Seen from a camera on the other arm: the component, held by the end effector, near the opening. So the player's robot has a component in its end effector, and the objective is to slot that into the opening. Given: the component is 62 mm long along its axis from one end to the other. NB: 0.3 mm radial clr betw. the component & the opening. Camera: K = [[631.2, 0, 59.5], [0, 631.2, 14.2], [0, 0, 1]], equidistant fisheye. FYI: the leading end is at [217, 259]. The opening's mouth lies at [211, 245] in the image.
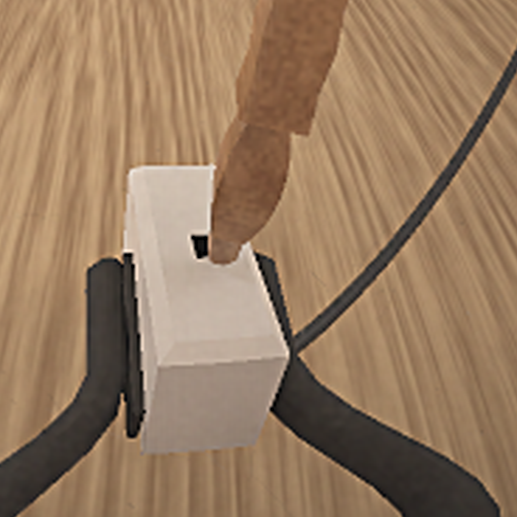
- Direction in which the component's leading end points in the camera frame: [-0.16, 0.93, 0.32]

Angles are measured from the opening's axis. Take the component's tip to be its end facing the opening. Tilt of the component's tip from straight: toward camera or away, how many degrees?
Toward, 3°

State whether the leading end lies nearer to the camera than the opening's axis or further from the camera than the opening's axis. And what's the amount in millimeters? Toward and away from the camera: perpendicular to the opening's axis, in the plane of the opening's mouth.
Nearer, 3.0 mm

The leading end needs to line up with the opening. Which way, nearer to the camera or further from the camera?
Further

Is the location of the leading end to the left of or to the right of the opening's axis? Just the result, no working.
Right

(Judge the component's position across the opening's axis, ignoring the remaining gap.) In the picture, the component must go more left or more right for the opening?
More left
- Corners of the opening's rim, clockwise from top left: [192, 235], [223, 234], [230, 255], [197, 256]

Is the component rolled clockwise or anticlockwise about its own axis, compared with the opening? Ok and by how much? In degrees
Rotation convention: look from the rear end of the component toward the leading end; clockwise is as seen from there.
Can't tell exactly from this view: probably between 35 degrees clockwise and 2 degrees anticlockwise. A closer look or another angle would help.
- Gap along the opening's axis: 0.3 mm

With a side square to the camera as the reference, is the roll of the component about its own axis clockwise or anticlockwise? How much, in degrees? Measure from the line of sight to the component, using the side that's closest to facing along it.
Can't tell exactly from this view: probably between 6 degrees clockwise and 31 degrees anticlockwise. A closer look or another angle would help.
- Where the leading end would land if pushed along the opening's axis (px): [217, 261]
